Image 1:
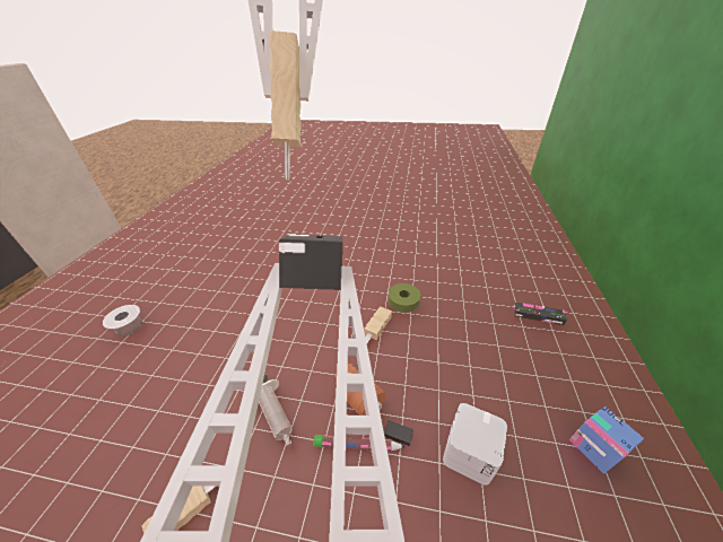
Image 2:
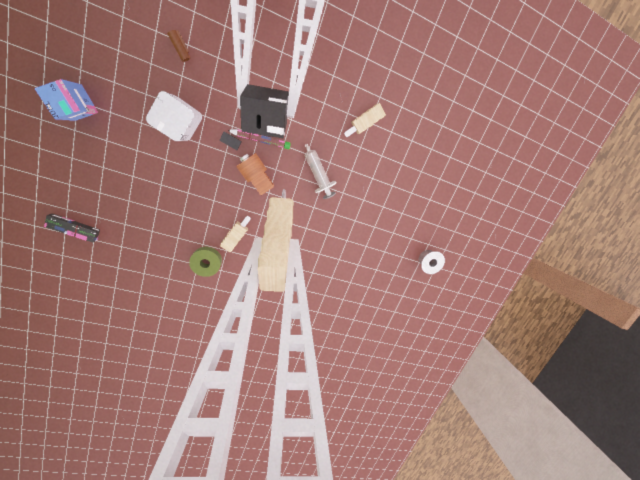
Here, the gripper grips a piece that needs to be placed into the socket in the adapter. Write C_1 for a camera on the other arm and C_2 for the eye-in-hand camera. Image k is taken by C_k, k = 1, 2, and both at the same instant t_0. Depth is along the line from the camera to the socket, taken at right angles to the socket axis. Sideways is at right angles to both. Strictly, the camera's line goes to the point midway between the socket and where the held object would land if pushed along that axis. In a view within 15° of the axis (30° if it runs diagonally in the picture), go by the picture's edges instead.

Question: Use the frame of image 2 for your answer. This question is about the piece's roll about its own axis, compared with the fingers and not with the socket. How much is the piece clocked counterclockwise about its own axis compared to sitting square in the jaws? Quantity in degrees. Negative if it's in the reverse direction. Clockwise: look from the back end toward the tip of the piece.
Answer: -1

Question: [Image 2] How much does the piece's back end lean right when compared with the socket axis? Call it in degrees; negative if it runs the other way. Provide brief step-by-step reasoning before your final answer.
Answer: Tip at x=284, y=192
50 mm back along its center line: x=275, y=254
If it were straight, that would be at x=273, y=253
The difference has a component of 2.1 px right
At about 2.03 px/mm, that's 2.1 / 2.03 = 1.0 mm
Its back end leans asin(1.0 / 50) = 1° that way, so its tip points left
=> 1

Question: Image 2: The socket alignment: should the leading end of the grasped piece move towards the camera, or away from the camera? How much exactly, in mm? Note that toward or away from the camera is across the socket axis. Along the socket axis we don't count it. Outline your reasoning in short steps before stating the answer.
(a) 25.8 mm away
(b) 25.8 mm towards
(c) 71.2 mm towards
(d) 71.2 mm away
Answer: Image 2: tip at x=284, y=192, socket at x=258, y=121
Image 1: tip at x=287, y=179, socket at x=319, y=237
Let g be the gap along the axis, d the offset away from image 2's camera, and s the offset to the right in image 2
s ≈ 25.3 mm
In image 2 it looks 30.9 mm out along the axis: 0.44 g + 0.89 d - 0.14 s = 30.9
In image 1 it looks 29.5 mm out along the axis: 0.99 g + 0.11 d + 0.03 s = 29.5
Solving: g = 26.2 mm, d = 25.8 mm
=> b

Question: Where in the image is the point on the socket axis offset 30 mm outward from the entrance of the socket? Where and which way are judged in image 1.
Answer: x=321, y=168

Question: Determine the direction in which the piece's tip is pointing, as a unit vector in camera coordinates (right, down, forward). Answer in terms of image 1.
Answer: [-0.03, 0.98, 0.19]

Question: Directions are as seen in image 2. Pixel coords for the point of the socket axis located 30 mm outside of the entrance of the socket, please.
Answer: x=249, y=146

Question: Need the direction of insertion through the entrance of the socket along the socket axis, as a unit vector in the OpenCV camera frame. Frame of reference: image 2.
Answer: [0.01, -0.71, 0.70]

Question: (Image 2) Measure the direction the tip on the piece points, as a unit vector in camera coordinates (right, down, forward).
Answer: [-0.01, -0.73, 0.69]

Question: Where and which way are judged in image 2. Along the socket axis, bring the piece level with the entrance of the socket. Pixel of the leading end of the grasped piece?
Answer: x=288, y=169

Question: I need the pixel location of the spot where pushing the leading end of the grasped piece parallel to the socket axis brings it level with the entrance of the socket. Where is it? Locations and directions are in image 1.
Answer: x=287, y=229

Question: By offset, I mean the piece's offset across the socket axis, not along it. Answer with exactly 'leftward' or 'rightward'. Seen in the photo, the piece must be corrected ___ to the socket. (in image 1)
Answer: rightward

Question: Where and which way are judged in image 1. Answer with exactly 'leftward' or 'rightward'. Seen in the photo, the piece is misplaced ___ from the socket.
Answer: leftward

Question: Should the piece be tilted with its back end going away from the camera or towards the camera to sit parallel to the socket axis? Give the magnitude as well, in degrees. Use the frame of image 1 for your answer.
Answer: 1° towards
